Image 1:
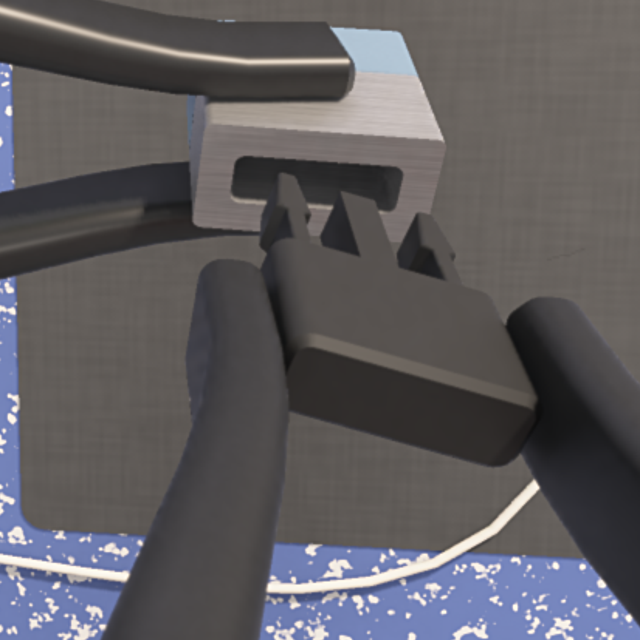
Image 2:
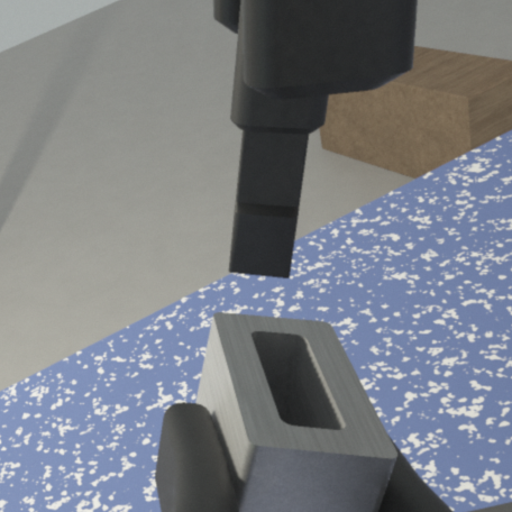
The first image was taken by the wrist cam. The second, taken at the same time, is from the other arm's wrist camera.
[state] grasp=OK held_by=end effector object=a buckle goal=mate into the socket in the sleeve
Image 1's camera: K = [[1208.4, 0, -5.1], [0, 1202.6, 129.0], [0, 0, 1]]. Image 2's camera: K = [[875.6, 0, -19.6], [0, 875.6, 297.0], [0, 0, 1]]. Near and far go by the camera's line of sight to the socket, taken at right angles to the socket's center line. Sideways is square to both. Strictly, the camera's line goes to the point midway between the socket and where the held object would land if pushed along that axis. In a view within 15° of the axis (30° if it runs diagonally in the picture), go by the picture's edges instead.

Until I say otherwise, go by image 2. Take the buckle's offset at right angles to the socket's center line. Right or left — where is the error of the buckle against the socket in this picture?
Left
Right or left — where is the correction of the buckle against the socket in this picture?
Right
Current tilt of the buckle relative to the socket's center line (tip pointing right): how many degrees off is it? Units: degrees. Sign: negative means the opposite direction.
+5
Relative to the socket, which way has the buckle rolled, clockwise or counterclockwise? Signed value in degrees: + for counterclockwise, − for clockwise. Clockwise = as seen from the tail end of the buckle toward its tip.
-13
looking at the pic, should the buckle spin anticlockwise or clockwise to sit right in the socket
anticlockwise
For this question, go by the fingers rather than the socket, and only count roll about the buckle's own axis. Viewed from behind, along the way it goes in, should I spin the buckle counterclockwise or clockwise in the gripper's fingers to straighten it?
counterclockwise
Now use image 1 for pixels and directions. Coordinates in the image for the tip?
(346, 216)
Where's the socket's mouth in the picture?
(315, 184)
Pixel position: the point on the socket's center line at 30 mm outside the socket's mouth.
(341, 306)
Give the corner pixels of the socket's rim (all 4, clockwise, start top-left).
(235, 154), (405, 167), (394, 214), (228, 201)
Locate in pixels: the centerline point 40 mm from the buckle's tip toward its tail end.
(402, 399)
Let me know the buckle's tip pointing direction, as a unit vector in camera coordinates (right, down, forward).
[0.11, -0.43, 0.90]
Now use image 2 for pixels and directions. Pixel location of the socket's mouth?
(294, 376)
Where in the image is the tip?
(262, 240)
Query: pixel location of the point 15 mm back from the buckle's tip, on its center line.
(275, 136)
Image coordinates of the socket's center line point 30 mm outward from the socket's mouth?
(343, 188)
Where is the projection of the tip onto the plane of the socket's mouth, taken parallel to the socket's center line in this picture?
(234, 369)
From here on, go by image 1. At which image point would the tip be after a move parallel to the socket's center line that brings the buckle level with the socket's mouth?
(326, 137)
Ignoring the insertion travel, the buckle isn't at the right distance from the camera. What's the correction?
Move it farther from the camera.
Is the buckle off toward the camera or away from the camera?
toward the camera
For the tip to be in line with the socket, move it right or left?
left
